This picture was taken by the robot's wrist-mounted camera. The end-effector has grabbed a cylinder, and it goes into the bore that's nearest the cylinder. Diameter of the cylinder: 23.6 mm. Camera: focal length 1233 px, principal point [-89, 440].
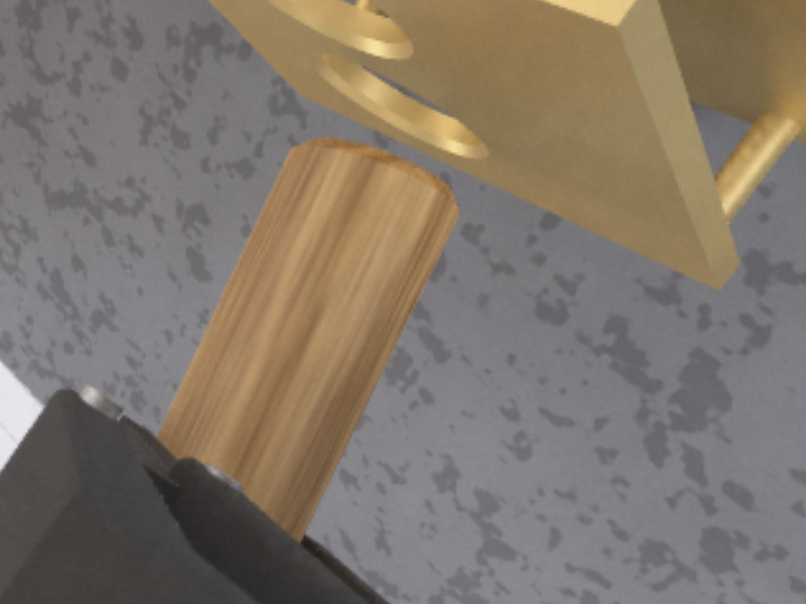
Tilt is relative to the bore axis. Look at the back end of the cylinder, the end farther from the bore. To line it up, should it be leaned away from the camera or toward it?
Away

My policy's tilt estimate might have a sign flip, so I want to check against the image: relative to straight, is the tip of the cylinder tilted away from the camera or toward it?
The tip is tilted away from the camera.

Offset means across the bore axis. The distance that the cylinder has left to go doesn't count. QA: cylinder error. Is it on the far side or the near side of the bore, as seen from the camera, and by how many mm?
Near side, 11 mm

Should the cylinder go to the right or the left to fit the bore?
It should go to the left.

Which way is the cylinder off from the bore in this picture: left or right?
right

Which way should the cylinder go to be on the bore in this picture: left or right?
left

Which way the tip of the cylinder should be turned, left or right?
It should be turned to the right.

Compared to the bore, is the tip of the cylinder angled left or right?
Left.
